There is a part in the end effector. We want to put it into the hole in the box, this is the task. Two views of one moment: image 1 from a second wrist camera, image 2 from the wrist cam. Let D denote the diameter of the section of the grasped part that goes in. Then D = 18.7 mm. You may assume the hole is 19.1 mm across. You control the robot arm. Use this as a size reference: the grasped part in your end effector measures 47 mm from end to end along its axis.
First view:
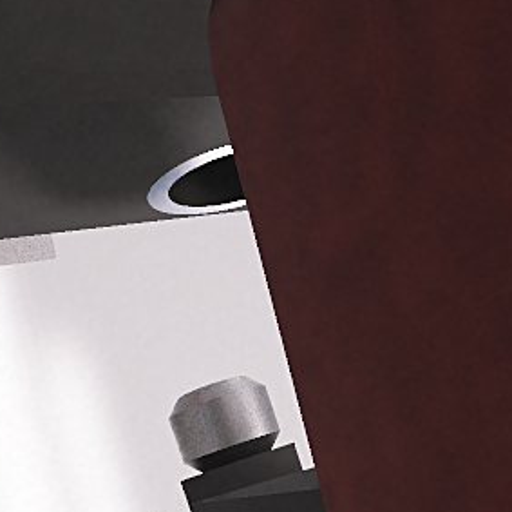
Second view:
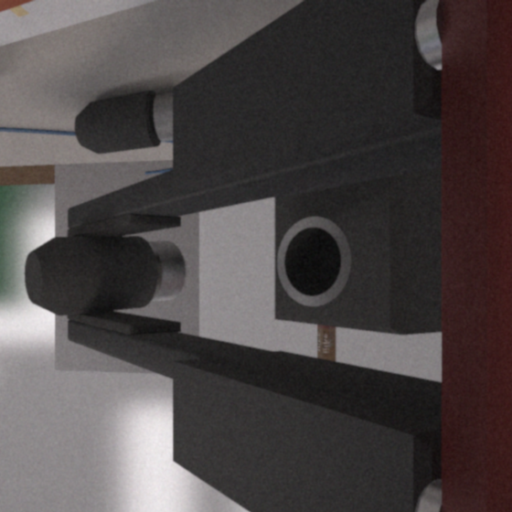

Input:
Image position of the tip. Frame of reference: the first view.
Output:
(212,388)

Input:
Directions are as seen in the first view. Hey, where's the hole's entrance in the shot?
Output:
(236,178)

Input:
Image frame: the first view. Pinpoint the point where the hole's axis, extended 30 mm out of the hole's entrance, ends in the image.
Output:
(290,399)

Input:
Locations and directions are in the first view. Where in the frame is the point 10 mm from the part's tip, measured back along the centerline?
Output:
(230,440)

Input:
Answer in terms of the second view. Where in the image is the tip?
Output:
(174,270)

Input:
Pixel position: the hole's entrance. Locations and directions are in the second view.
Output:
(310,261)

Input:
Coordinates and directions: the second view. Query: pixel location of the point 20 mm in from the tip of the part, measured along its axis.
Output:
(120,273)

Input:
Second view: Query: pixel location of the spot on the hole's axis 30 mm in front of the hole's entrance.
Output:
(222,260)

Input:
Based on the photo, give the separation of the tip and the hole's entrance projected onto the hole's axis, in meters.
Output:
0.0241

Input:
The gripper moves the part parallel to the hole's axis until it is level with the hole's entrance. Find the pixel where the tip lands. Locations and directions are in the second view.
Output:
(234,270)

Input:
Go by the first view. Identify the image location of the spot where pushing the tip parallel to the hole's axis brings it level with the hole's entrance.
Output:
(177,252)

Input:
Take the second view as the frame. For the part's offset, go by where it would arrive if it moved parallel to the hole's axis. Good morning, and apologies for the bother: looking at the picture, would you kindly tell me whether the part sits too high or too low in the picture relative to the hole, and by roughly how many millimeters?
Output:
Too low, by 2.8 mm

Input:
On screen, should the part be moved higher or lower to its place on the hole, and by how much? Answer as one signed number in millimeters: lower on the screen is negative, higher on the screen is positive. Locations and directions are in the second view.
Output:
+2.8 mm

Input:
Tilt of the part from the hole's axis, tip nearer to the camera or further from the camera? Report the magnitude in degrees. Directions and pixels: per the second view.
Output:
5° further

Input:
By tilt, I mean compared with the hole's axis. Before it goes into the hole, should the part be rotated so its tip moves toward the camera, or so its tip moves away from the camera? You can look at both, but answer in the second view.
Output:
It should be rotated so its tip moves toward the camera.

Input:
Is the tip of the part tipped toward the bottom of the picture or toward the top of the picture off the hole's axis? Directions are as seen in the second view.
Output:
up

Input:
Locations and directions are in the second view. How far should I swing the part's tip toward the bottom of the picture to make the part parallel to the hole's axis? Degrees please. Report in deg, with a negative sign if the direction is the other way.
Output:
3

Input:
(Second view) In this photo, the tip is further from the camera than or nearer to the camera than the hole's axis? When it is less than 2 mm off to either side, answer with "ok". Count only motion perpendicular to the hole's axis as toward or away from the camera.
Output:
further

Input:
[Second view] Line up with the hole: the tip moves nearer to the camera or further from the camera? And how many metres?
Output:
0.0316 m nearer

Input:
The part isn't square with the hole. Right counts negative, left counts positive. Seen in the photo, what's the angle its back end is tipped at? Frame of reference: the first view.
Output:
-5°

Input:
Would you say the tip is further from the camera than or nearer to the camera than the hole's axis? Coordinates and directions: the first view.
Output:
further

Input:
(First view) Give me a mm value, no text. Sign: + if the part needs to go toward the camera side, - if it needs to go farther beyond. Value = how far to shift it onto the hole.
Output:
29.6
